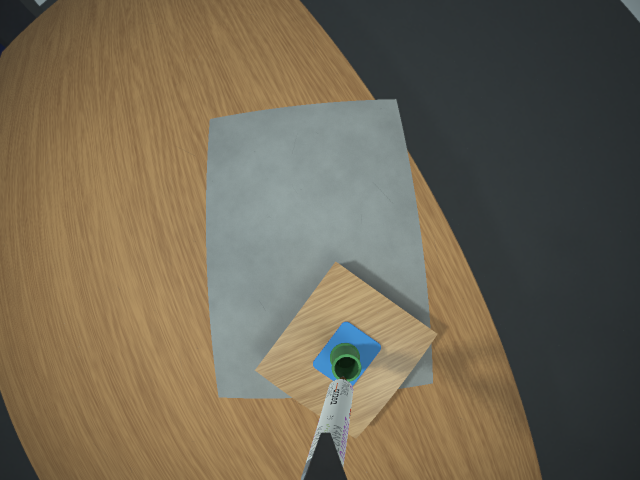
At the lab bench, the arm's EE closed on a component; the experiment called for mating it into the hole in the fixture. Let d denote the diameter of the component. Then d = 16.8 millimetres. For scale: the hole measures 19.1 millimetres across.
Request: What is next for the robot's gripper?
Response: Tilt the component's back end 7.4° right and 8.6° toward the camera, pivoting on its leading end. Shift the component 3.3 mm right and 2.2 mm toward the camera. Then slide it straight in.
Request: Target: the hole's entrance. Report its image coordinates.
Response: [346, 368]
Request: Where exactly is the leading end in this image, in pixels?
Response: [343, 377]
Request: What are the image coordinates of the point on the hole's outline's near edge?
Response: [345, 356]
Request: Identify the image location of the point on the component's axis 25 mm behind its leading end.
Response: [340, 393]
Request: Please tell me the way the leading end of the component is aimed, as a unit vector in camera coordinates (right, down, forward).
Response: [0.15, 0.00, 0.99]
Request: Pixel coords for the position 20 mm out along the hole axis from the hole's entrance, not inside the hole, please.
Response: [347, 375]
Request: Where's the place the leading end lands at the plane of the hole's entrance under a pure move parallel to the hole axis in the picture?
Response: [342, 371]
